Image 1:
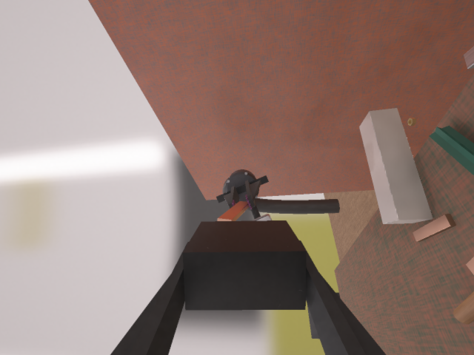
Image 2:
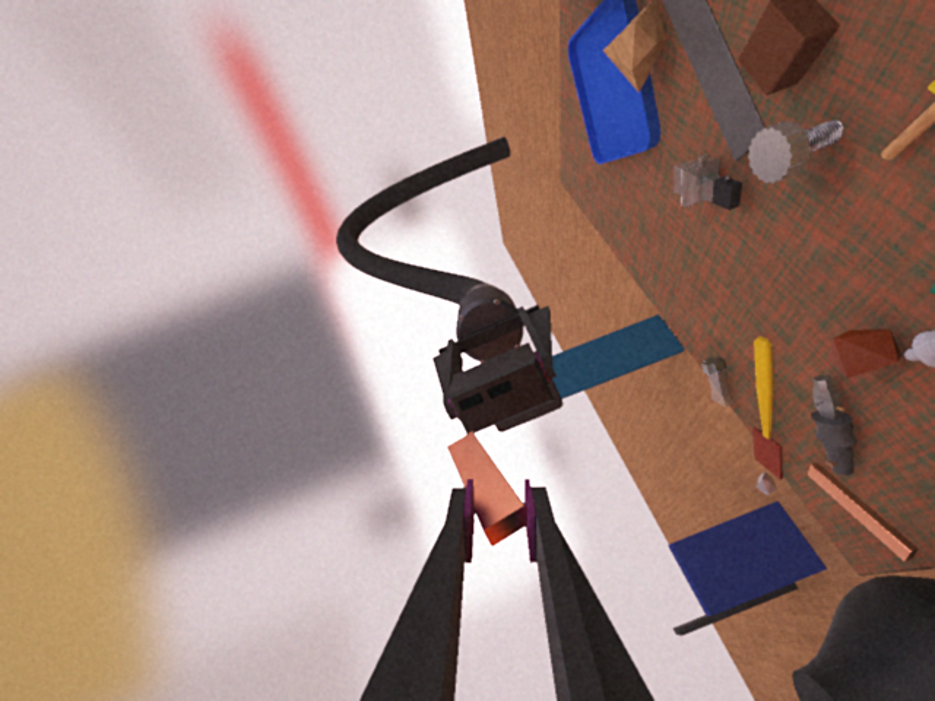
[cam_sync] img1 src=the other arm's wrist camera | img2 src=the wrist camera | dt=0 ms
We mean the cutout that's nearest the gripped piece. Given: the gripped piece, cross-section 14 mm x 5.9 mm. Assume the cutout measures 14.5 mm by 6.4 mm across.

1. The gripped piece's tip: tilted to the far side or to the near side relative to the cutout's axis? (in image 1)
far side
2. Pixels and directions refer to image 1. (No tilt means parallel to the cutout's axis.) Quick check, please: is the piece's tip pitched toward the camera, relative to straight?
No
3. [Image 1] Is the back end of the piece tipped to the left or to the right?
right
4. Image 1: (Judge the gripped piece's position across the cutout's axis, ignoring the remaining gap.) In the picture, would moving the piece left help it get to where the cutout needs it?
No
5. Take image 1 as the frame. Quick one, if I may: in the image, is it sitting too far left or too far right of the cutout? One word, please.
left
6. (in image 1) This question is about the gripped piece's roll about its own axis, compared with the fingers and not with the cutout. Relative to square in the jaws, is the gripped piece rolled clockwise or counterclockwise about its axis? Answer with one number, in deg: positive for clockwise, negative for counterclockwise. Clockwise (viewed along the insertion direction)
-25
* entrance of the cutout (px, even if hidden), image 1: x=219, y=248
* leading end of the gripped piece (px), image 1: x=224, y=222
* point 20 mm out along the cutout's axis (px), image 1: x=222, y=236
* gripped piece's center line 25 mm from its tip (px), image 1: x=232, y=214
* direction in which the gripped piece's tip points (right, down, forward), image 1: [-0.29, 0.10, -0.95]
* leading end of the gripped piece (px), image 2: x=462, y=444
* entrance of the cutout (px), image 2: x=471, y=402
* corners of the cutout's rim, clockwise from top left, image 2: x=457, y=402, x=480, y=392, x=484, y=401, x=462, y=411
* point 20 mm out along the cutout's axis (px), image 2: x=469, y=414
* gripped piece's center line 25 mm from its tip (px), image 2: x=473, y=464
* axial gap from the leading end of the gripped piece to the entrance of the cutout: 5.45 cm
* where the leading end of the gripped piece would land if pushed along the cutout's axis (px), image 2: x=468, y=403
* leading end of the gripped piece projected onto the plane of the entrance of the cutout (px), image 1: x=217, y=247
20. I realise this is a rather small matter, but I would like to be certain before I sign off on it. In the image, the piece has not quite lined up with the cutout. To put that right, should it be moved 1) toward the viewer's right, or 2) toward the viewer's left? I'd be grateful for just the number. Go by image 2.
1
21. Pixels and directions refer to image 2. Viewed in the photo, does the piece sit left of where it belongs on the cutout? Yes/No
Yes
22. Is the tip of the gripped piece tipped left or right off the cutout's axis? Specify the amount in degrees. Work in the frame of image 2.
13° left
